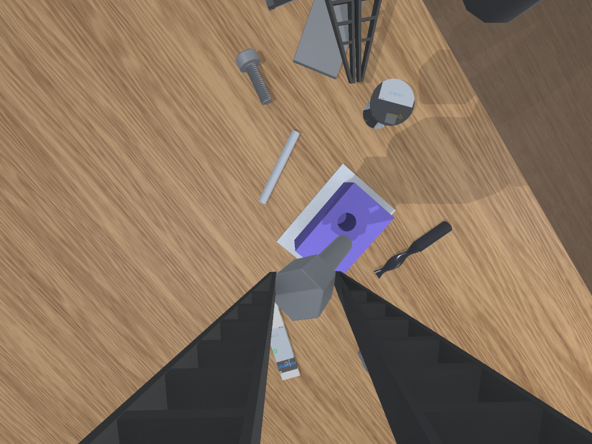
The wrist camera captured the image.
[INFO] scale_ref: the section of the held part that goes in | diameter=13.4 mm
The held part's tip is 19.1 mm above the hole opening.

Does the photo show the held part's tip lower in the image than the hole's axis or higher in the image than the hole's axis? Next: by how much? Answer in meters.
Lower, 0.0130 m
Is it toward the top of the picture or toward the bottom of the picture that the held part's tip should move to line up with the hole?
Up
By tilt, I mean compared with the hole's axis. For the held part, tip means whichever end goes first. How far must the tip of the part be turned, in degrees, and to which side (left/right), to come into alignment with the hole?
25.0 degrees, left
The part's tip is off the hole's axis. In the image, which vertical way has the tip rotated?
Up
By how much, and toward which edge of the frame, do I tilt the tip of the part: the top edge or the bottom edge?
3.3° toward the bottom edge
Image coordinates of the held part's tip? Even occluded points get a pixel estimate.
(343,243)
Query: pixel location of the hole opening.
(346,222)
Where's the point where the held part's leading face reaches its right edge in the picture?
(350,244)
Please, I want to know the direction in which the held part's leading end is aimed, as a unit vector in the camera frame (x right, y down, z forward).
[0.40, -0.20, 0.90]
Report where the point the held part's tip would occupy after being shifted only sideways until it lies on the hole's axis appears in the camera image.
(352,226)
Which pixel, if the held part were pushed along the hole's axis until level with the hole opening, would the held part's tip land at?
(338,238)
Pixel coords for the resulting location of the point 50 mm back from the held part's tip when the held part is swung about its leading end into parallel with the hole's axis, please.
(361,264)
